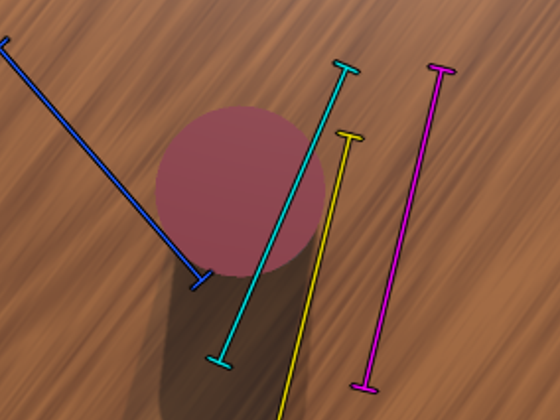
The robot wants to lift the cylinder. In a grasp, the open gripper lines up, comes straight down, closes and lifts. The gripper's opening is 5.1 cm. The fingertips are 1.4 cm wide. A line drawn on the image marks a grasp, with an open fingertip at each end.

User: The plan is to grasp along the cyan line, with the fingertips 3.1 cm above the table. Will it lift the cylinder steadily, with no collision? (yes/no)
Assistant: yes
